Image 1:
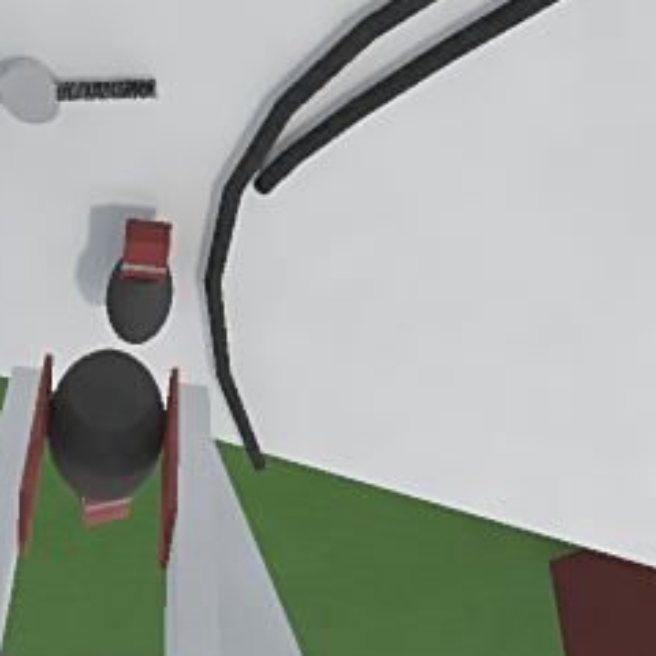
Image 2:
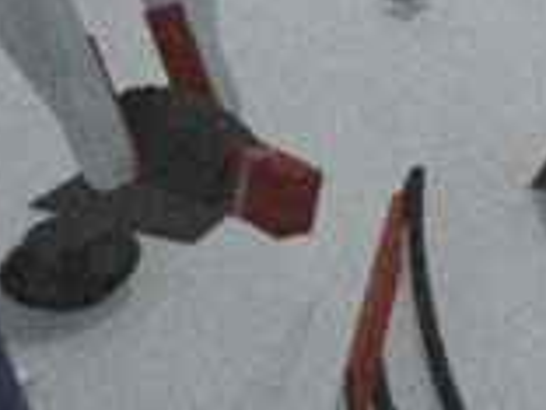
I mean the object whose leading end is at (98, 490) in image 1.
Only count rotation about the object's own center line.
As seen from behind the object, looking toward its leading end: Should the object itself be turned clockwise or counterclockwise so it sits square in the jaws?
Clockwise
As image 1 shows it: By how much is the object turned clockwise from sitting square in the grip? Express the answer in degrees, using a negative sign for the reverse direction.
-19
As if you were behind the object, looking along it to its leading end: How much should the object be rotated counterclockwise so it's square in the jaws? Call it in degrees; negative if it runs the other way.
-19
